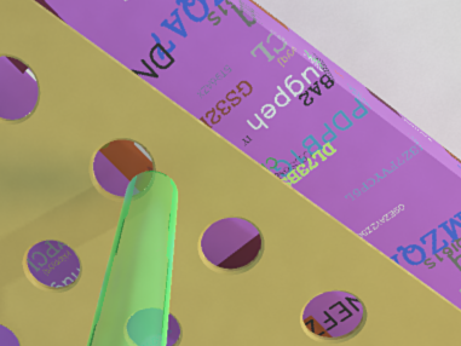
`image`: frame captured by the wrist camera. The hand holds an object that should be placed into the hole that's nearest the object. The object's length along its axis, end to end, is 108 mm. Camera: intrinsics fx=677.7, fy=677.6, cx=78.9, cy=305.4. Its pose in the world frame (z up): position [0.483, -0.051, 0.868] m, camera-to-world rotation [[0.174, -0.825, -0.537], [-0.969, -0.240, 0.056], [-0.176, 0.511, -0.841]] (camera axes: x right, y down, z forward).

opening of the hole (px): (122, 170)
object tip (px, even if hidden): (152, 194)
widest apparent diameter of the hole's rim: 61 px
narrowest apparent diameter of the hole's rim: 58 px
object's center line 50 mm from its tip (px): (135, 294)
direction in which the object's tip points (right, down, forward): [0.15, -0.51, 0.84]
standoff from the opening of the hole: 10.3 mm
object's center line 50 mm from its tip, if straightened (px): (129, 293)
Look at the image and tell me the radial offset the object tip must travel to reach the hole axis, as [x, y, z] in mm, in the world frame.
[0.3, 9.0, 0.0]
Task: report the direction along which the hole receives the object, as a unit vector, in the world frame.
[0.00, 0.00, -1.00]
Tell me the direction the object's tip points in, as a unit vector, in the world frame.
[0.00, 0.02, -1.00]
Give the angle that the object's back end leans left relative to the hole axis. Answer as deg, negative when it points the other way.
-1.3
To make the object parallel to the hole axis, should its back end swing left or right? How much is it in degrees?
left, 1.3°
